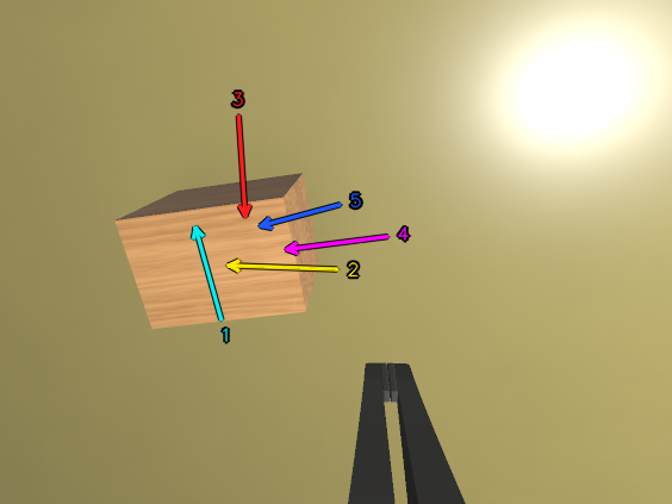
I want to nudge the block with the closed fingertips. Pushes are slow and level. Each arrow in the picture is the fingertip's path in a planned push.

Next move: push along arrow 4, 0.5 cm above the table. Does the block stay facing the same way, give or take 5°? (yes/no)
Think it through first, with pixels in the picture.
The push goes from [387, 236] to [286, 249].
In the picture, it goes mostly left.
The center of mass is at [234, 244]. Projected to the push's height, it's at [247, 228].
The push's line passes below the center of mass.
Pushing left, below the center of mass, turns it clockwise.
Answer: no
